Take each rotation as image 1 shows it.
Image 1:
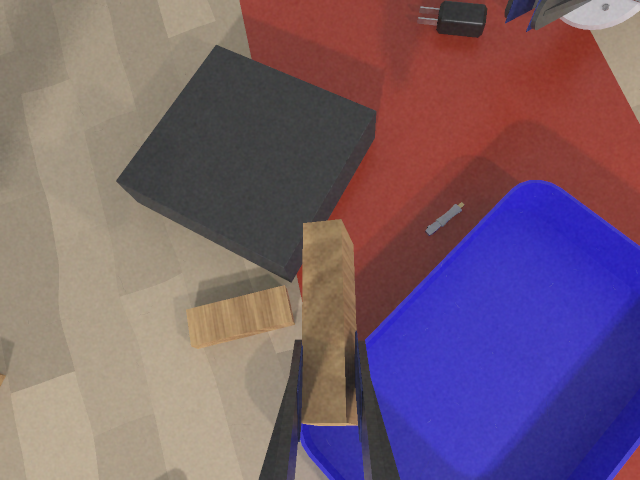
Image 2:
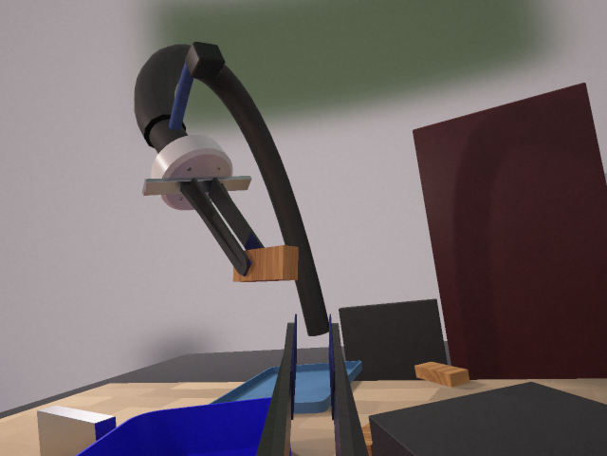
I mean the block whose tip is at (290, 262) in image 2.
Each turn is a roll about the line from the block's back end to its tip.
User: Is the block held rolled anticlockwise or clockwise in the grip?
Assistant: Anticlockwise

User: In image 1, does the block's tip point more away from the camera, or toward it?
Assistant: Away

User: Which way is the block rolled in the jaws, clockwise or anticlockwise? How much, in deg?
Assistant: Anticlockwise, 13 deg

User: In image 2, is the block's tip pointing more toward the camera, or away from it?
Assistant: Toward
